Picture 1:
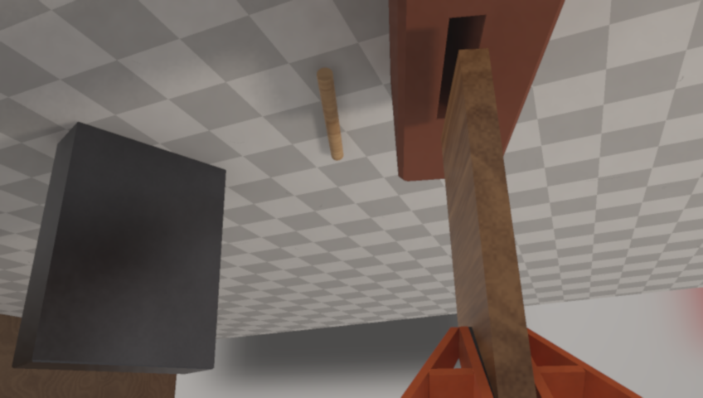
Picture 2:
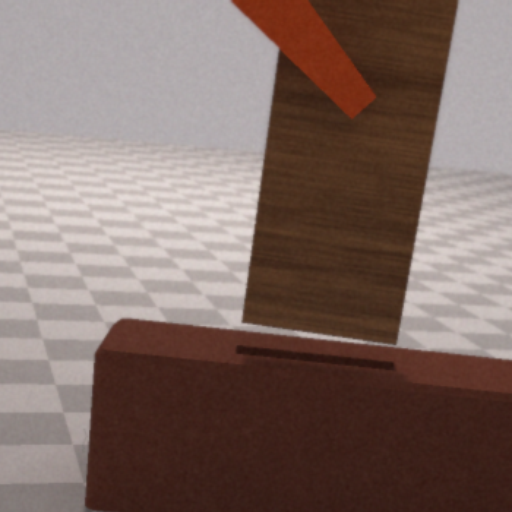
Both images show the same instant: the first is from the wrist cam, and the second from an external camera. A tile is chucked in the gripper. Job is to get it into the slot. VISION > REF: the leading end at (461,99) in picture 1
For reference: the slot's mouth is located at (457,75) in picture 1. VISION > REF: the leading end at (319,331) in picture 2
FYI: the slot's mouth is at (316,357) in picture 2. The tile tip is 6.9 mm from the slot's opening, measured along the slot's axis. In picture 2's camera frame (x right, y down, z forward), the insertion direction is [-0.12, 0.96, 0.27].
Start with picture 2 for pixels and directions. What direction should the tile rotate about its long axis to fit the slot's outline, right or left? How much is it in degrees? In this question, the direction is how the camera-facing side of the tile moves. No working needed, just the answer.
1° right
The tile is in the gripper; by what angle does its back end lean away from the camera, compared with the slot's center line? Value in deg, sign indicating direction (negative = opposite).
-1
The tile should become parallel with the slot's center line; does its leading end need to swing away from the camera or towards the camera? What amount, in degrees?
1° towards
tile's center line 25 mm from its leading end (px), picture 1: (472,197)
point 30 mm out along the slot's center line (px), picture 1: (473,188)
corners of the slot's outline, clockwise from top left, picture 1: (449,18), (485,15), (463,117), (436,119)
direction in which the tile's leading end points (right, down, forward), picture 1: [-0.02, -0.93, 0.36]
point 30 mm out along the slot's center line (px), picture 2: (330,239)
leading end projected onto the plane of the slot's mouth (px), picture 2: (315,357)
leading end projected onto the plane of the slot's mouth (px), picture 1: (457,74)
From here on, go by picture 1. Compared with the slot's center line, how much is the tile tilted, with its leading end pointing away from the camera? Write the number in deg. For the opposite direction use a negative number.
-2
